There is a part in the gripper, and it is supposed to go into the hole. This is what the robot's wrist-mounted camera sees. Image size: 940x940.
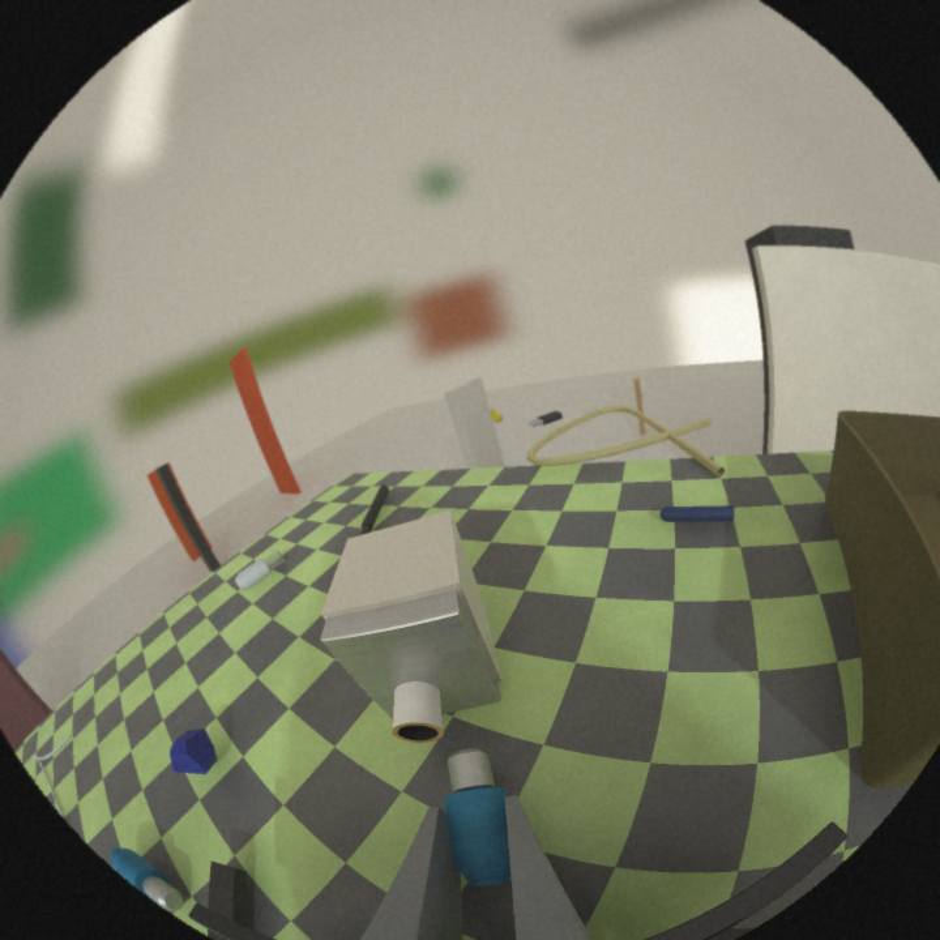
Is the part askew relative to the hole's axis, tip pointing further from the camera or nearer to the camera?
Nearer

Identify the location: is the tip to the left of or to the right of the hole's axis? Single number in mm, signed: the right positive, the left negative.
+14

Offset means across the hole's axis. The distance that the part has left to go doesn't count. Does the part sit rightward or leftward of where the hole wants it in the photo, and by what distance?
Rightward, 14 mm

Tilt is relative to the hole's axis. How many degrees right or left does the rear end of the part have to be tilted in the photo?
3.0° left.

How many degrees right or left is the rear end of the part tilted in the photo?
3.0° right.

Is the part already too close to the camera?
No

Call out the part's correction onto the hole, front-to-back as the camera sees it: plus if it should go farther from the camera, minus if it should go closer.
-3 mm

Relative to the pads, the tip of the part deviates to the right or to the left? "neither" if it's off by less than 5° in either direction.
neither

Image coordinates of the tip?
(466, 753)

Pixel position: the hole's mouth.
(417, 733)

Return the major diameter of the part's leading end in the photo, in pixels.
28 px

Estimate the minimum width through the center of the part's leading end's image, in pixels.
8 px

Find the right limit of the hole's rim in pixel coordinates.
(438, 732)

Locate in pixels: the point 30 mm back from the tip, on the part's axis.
(486, 845)

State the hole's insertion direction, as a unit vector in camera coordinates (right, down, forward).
[-0.12, -0.33, 0.94]

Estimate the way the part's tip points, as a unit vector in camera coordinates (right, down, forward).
[-0.17, -0.38, 0.91]

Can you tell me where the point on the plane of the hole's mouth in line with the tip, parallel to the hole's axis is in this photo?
(464, 735)

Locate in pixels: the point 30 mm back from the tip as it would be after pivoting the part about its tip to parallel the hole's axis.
(480, 845)

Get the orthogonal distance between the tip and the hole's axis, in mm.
14 mm
